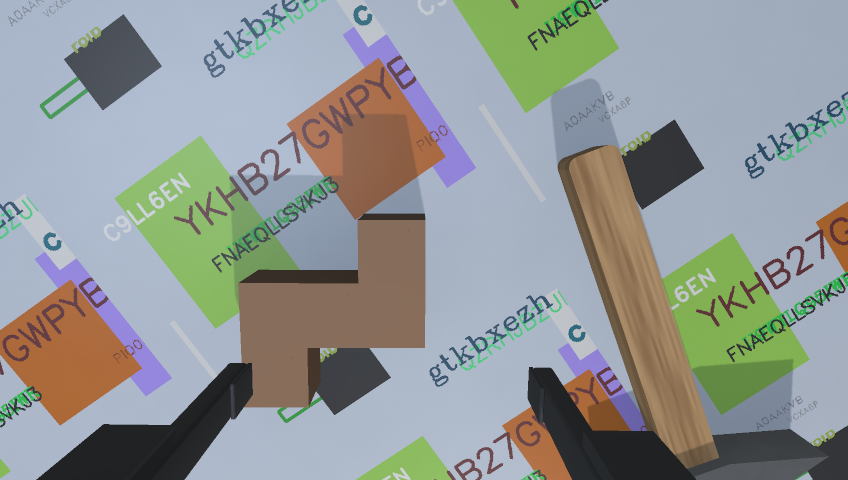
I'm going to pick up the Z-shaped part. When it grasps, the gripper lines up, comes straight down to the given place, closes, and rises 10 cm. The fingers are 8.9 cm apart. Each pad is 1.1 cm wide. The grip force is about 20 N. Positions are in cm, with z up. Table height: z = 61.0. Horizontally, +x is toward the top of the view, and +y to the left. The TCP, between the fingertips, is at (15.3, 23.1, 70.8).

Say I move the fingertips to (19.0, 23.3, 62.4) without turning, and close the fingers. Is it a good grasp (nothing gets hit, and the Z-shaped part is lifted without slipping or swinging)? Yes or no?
Yes

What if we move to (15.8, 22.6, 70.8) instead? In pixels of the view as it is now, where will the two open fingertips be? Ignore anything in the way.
(267, 364) and (543, 367)

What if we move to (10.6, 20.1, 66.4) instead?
(363, 445) and (575, 447)

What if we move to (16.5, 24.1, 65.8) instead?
(263, 302) and (479, 306)

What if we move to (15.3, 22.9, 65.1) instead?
(299, 326) and (506, 330)

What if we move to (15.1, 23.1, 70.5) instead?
(255, 380) and (525, 384)

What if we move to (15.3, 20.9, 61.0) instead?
(355, 301) and (531, 304)

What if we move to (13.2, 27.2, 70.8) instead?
(129, 440) and (401, 443)

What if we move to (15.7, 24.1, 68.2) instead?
(246, 341) and (486, 345)
